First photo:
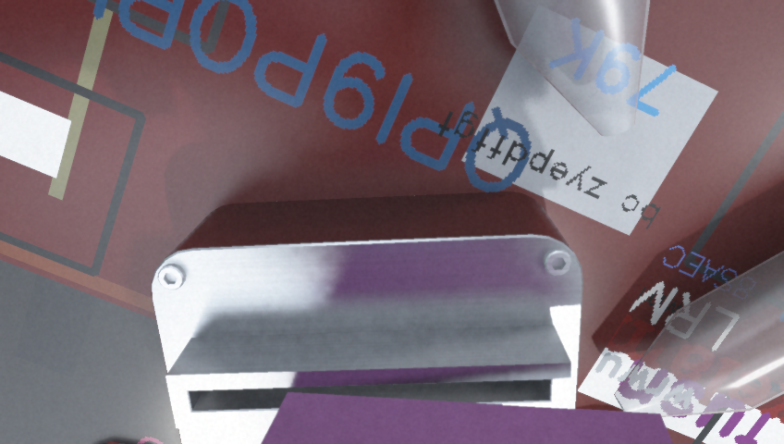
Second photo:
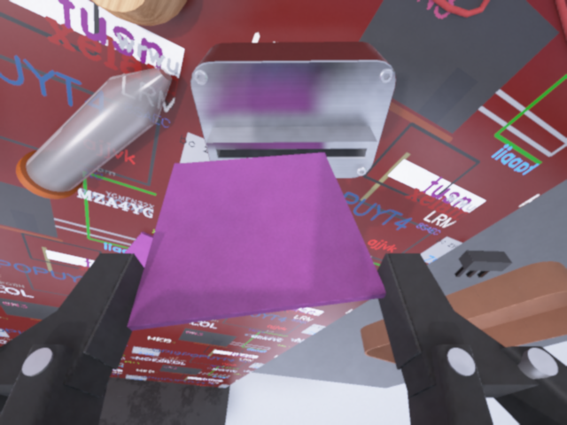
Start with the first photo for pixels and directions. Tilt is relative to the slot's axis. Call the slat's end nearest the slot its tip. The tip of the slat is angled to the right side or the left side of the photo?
It is angled to the right side.
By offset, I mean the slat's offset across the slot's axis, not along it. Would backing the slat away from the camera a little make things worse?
No
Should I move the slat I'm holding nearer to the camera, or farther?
I should move it farther.
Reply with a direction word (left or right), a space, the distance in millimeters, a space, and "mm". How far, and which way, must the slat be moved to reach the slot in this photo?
left 17.7 mm
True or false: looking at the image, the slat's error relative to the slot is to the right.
True
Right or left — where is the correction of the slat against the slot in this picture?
Left
